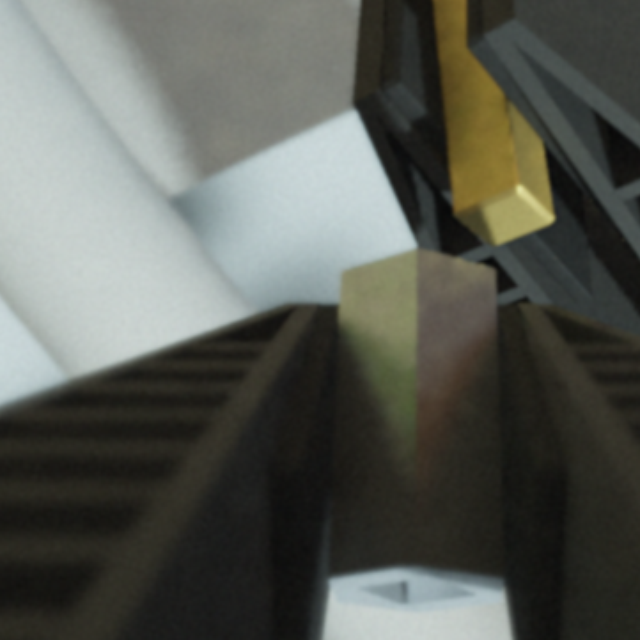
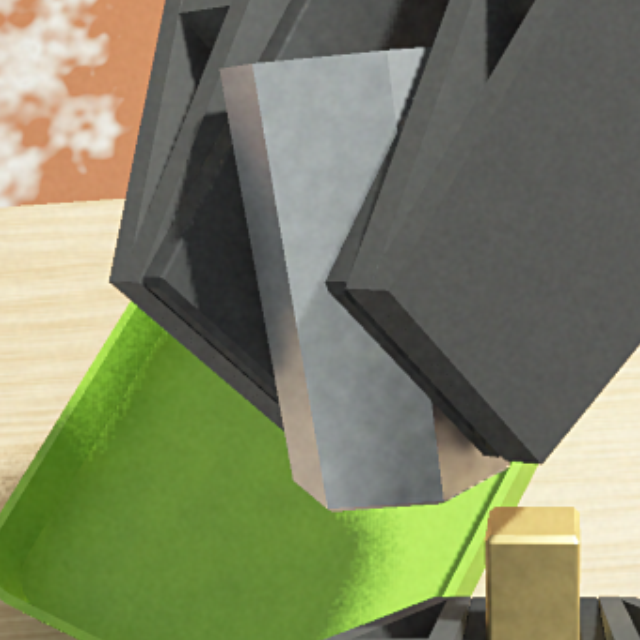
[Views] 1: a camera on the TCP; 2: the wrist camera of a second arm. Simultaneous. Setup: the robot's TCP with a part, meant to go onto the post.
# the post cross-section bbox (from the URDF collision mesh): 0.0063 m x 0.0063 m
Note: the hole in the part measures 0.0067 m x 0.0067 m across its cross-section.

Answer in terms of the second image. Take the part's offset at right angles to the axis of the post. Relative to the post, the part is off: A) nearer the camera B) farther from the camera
B
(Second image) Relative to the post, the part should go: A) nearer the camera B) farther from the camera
A
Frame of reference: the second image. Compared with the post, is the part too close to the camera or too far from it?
Too far
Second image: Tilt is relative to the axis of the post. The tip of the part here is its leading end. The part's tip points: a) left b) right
b
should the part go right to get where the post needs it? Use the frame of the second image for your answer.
yes
